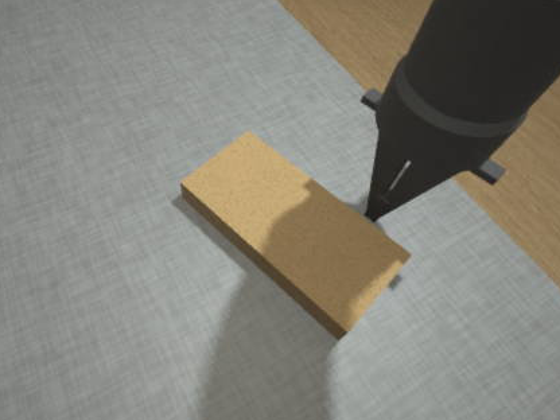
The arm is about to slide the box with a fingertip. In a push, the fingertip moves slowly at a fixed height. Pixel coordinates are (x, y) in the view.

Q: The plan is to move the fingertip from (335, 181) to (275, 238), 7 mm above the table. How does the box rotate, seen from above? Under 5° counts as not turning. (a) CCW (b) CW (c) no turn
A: c
